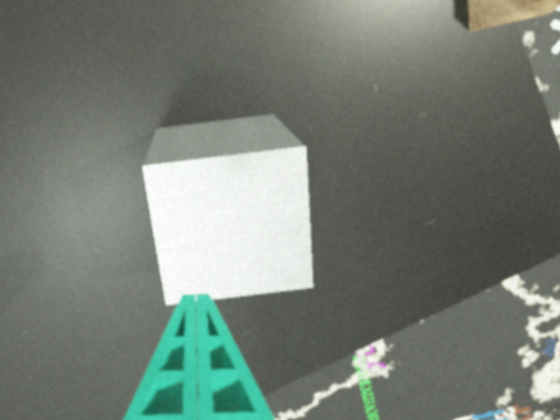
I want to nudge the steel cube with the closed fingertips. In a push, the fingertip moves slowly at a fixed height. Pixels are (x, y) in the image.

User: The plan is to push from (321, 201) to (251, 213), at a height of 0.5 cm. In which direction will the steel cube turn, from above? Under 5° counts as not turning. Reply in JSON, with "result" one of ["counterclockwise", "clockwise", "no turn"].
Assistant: {"result": "clockwise"}
